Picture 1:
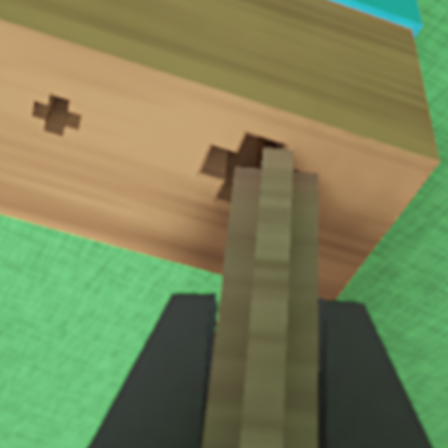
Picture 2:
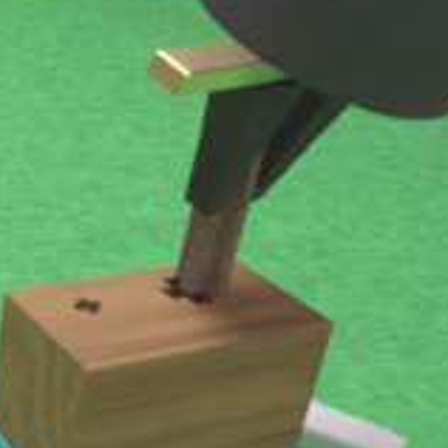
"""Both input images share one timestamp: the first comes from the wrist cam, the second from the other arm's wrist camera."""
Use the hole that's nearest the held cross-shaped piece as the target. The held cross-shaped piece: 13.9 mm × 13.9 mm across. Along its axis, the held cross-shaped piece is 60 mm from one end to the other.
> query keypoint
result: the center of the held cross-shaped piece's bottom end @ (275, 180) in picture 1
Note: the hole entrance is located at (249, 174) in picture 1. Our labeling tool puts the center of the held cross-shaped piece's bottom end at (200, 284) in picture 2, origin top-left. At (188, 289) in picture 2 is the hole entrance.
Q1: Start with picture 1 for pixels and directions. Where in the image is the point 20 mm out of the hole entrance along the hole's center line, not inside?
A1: (242, 261)
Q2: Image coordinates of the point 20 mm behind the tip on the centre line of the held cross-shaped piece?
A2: (269, 271)
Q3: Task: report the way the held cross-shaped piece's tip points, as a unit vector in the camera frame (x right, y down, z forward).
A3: [0.11, -0.76, 0.64]
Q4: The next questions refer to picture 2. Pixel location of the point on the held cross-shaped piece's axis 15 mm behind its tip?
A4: (212, 236)
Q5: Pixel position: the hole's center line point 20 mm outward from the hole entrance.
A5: (203, 223)
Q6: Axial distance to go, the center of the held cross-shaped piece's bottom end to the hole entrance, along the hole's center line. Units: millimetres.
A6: 0.4 mm
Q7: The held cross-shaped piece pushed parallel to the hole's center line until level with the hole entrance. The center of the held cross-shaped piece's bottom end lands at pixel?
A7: (199, 286)
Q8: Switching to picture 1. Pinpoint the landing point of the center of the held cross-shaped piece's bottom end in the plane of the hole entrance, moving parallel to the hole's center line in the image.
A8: (275, 178)
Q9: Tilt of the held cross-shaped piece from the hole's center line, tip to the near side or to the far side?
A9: near side
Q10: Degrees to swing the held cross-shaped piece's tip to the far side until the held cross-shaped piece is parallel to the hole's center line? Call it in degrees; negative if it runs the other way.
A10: 2
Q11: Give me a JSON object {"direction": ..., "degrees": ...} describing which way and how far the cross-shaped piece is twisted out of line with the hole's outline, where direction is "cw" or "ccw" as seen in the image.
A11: {"direction": "ccw", "degrees": 17}
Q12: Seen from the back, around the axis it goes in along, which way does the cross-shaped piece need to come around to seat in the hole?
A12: Clockwise
